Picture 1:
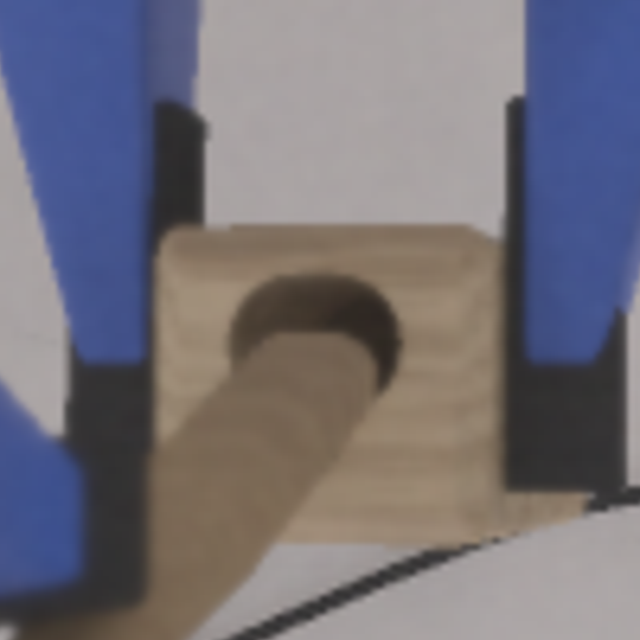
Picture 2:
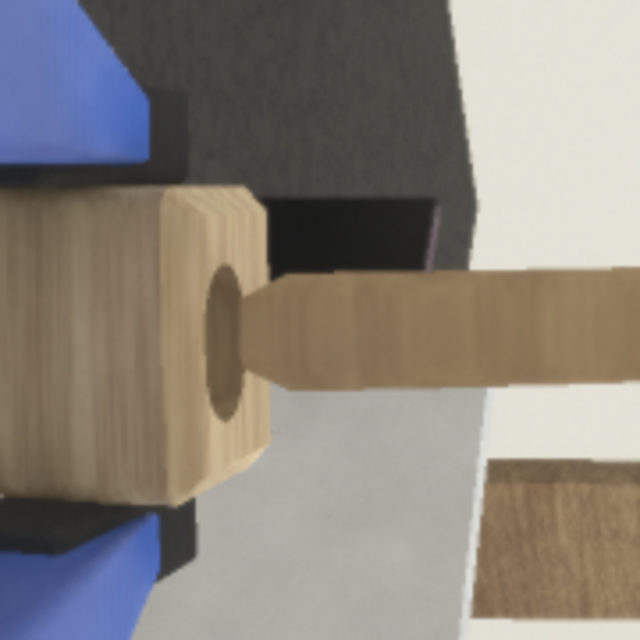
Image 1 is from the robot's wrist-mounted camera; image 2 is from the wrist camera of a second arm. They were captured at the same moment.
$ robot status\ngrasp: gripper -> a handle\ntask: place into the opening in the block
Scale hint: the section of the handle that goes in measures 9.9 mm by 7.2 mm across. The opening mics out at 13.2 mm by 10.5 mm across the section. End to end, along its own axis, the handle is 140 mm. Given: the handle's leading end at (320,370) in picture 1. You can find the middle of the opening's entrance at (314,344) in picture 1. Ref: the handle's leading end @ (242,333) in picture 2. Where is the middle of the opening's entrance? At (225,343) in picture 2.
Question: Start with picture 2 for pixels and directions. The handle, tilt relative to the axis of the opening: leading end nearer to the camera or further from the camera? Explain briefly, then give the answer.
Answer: If it were straight, the handle would be seen about 72° from end-on
It's seen about 85° from end-on
Its rear end leans 85 - 72 = 13° further from the camera, so its leading end points nearer to the camera
Answer: Nearer

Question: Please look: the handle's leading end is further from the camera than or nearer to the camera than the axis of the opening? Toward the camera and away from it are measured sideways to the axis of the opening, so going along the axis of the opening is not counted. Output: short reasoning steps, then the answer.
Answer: Leading end at (242,333), opening at (225,343)
Gap along the axis ≈ 0.9 mm
Pushed straight in, it lands at (232,333)
Its miss has a component of 6.9 px further from the camera
Scale that way ≈ 3.71 px/mm
Offset = 6.9 / 3.71 = 1.9 mm
Answer: Further

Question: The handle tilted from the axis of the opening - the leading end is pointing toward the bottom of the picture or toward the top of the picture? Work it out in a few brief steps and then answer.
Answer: Leading end at (242,333)
20 mm back along its center line: (477,329)
If it were straight, that would be at (473,336)
The difference has a component of 8.3 px toward the top of the picture
At about 12.01 px/mm, that's 8.3 / 12.01 = 0.7 mm
Its rear end leans asin(0.7 / 20) = 2° that way, so its leading end points toward the bottom of the picture
Answer: Down
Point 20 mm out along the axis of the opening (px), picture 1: (259,335)
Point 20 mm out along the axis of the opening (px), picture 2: (459,347)
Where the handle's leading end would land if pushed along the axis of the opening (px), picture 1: (322,371)

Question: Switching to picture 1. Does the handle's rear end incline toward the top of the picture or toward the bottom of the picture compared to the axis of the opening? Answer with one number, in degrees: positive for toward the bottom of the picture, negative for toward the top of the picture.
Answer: 13

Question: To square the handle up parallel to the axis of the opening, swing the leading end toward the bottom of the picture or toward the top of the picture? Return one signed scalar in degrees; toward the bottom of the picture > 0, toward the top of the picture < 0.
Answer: 13
